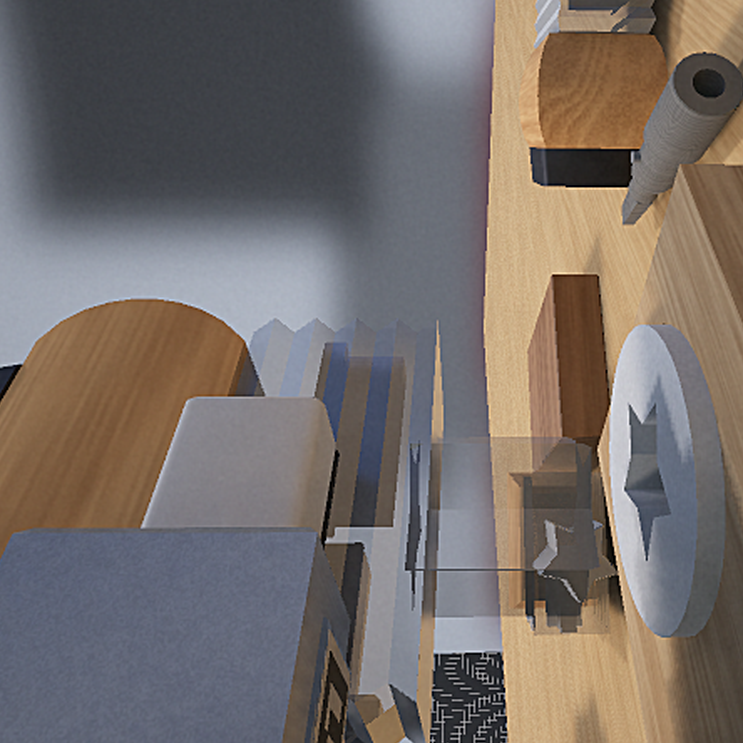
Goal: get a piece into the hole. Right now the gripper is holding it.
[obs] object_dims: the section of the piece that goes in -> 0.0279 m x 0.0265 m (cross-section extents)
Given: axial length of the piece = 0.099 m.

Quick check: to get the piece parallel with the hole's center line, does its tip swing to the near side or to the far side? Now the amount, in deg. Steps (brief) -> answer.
Tip at (584,517)
50 mm back along its center line: (260,518)
If it were straight, that would be at (257,522)
The difference has a component of 3.2 px to the far side
At about 1.79 px/mm, that's 3.2 / 1.79 = 1.8 mm
Its rear end leans asin(1.8 / 50) = 2° that way, so its tip points to the near side
=> far side, 2 deg
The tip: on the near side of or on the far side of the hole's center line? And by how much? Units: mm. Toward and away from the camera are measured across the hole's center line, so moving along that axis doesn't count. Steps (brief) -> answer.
Tip at (584,517), hole at (643,472)
Gap along the axis ≈ 12.1 mm
Pushed straight in, it lands at (660,516)
Its miss has a component of 13.6 px to the near side
Scale that way ≈ 1.73 px/mm
Offset = 13.6 / 1.73 = 7.9 mm
=> near side, 7.9 mm
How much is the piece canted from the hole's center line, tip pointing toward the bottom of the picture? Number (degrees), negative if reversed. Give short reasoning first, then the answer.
Tip at (584,517)
50 mm back along its center line: (260,518)
If it were straight, that would be at (257,522)
The difference has a component of 3.8 px toward the top of the picture
At about 6.85 px/mm, that's 3.8 / 6.85 = 0.6 mm
Its rear end leans asin(0.6 / 50) = 1° that way, so its tip points toward the bottom of the picture
=> 1
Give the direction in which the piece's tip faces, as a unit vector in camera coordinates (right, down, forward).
[1.00, 0.00, 0.02]
